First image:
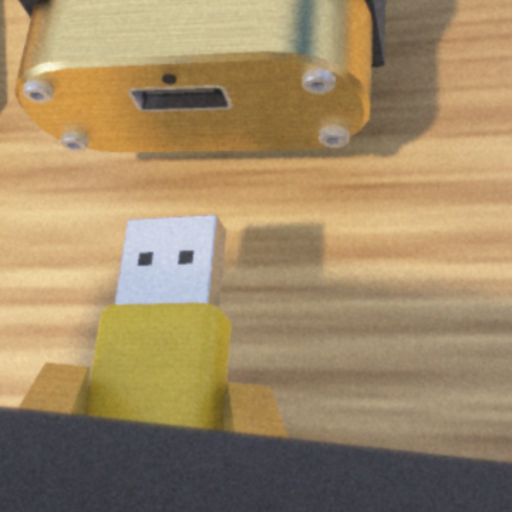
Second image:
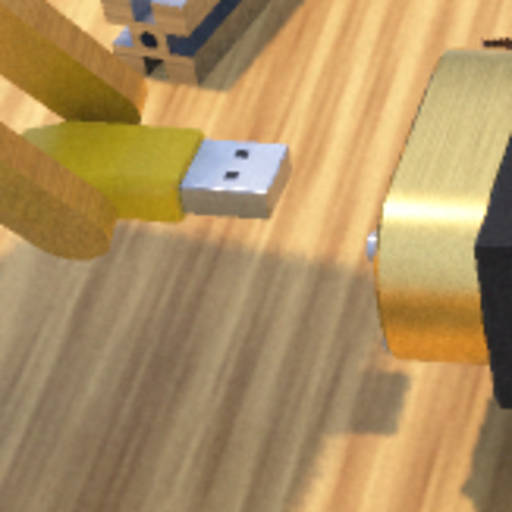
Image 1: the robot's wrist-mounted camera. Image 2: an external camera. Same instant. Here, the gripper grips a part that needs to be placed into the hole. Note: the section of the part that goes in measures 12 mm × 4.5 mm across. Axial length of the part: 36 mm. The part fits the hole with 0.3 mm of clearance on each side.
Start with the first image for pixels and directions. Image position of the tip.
x=176, y=224

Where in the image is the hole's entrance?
x=180, y=98

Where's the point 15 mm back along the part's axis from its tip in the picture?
x=162, y=338

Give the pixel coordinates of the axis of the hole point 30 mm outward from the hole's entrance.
x=150, y=311

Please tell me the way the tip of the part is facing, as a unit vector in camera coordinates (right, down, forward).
[0.12, -0.84, 0.54]

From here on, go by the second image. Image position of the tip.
x=280, y=182

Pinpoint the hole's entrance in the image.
x=419, y=180

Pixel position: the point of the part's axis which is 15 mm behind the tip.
x=171, y=174

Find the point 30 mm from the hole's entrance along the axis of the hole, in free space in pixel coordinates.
x=202, y=170

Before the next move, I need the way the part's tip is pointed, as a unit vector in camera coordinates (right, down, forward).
[0.98, 0.09, -0.15]

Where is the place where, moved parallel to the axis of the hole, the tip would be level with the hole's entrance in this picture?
x=415, y=188

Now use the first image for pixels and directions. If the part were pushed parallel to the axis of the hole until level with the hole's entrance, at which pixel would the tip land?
x=193, y=97

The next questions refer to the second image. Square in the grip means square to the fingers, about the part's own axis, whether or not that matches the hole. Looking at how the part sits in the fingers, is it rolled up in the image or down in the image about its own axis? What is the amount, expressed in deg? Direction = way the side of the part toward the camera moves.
22° up

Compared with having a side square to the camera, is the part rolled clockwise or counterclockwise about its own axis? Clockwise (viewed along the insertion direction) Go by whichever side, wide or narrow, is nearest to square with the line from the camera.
clockwise

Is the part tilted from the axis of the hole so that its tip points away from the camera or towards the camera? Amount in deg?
3° away

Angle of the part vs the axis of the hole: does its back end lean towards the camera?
yes

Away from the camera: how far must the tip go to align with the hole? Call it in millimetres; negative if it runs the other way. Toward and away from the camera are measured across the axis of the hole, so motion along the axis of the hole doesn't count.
2

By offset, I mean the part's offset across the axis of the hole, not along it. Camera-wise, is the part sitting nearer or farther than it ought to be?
nearer

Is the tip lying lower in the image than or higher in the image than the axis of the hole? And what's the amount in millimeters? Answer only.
1 mm lower

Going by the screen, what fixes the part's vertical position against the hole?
Bring it higher

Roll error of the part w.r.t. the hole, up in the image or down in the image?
up

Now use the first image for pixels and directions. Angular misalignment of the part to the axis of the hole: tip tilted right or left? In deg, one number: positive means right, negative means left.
0

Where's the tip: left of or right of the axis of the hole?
right

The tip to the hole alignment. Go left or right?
left
